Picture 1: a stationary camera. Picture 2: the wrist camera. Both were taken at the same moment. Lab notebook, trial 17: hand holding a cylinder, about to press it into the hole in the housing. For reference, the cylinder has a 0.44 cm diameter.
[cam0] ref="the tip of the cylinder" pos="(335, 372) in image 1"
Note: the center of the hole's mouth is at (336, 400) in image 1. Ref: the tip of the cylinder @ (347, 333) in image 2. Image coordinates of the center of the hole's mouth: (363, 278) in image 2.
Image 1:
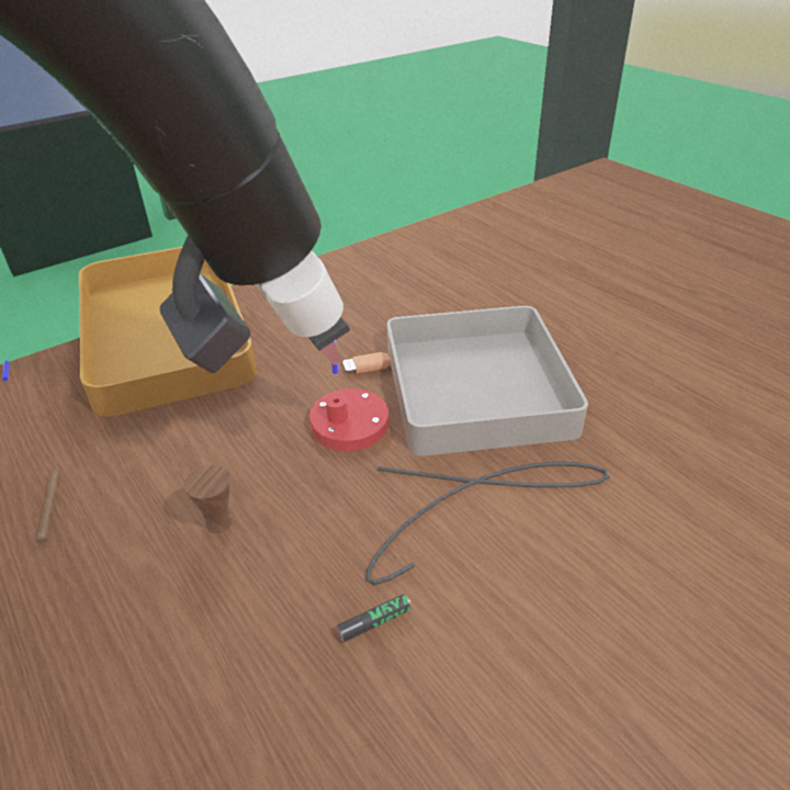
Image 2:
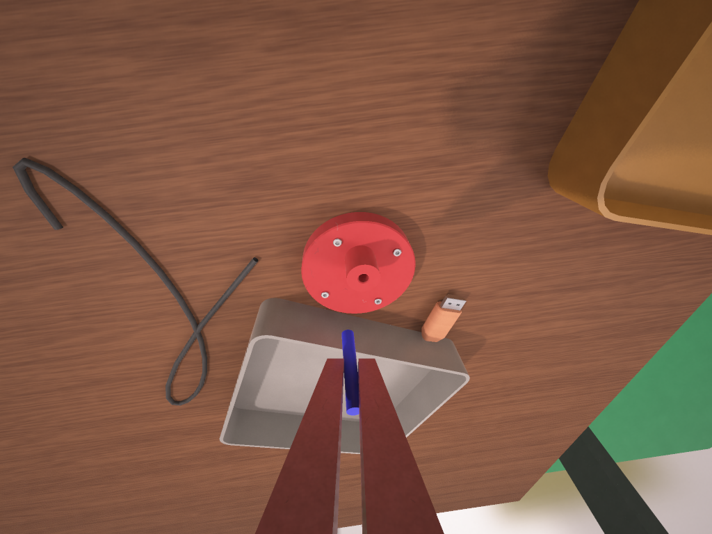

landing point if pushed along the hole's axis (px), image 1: (339, 408)
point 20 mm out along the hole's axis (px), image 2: (369, 308)
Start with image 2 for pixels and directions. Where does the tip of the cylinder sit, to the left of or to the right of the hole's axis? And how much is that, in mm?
9.6 mm left
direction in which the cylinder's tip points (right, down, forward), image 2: [-0.09, -0.58, 0.81]
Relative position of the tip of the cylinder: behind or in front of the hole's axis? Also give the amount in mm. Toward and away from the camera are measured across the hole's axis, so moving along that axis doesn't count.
3.4 mm in front
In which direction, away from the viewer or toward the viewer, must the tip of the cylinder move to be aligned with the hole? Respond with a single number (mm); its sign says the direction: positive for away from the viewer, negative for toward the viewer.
+3.4
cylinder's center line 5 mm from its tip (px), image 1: (334, 366)
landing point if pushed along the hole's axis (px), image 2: (342, 275)
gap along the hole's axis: 34.7 mm
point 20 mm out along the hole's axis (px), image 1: (333, 380)
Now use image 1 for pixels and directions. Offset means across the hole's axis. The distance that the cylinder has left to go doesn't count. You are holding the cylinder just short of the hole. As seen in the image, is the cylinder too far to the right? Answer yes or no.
Yes
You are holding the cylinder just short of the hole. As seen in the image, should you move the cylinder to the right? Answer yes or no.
No
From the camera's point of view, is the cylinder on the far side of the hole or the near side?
The near side
